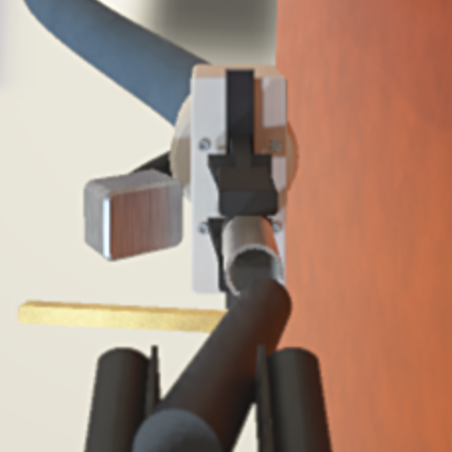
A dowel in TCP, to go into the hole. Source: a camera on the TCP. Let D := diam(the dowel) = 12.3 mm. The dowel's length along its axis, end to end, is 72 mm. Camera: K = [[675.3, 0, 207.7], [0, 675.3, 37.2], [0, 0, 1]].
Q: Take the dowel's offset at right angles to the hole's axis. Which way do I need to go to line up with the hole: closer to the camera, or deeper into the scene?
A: Deeper into the scene.

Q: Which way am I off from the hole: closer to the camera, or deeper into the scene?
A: Closer to the camera.

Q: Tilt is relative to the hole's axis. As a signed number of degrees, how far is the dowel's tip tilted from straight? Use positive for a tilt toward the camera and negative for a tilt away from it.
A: -11.7°

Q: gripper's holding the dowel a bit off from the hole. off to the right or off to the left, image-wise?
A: to the right

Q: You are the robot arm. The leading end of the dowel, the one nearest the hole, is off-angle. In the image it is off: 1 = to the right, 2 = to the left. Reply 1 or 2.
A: 1

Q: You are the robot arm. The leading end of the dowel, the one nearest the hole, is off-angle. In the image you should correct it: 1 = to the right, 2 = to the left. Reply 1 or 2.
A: 2
